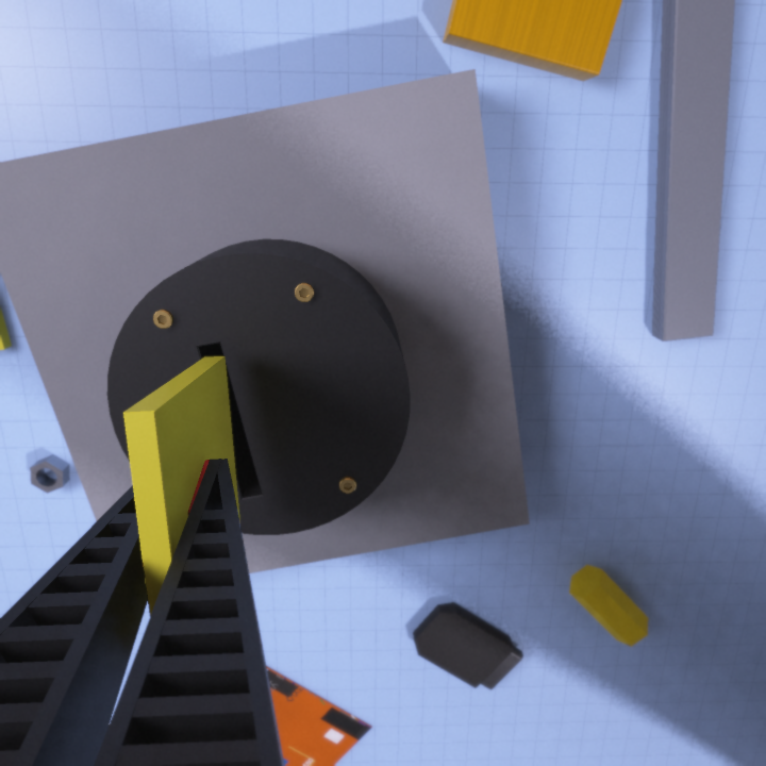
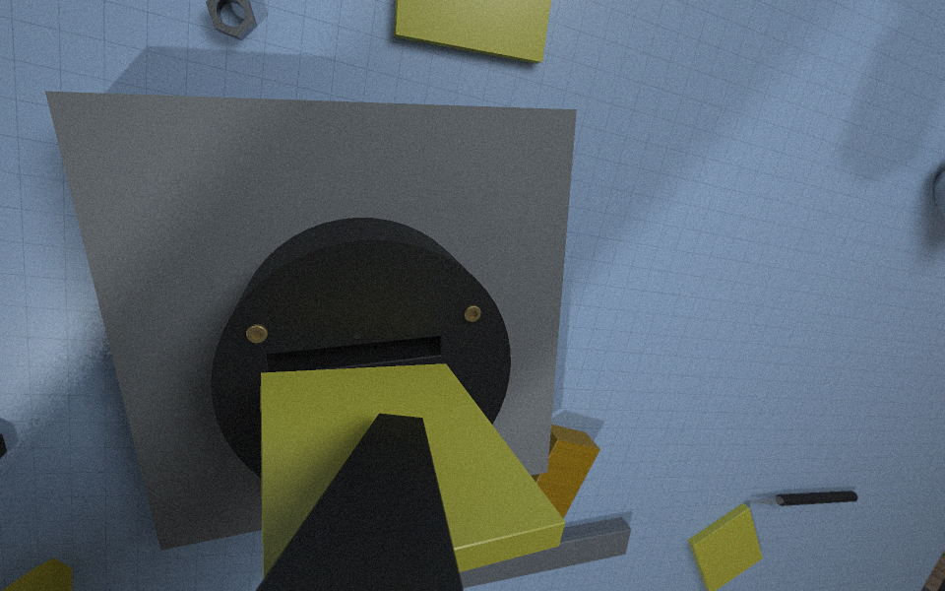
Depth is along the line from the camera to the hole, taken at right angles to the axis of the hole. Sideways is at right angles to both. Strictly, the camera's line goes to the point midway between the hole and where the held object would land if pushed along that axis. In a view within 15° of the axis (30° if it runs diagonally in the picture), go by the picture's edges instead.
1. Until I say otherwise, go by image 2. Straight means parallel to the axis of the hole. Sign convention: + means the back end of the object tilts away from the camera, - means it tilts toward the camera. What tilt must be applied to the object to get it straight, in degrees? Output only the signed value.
-2
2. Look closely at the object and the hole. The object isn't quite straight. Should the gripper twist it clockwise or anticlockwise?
anticlockwise
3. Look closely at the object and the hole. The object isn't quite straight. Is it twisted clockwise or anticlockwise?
clockwise
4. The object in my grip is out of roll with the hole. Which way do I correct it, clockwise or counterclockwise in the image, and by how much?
Counterclockwise, by 8°.
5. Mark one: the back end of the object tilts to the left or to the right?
right
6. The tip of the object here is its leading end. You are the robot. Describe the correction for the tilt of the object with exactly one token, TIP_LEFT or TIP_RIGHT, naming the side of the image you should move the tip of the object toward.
TIP_RIGHT
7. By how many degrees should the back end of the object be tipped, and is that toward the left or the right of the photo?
7°, toward the left.
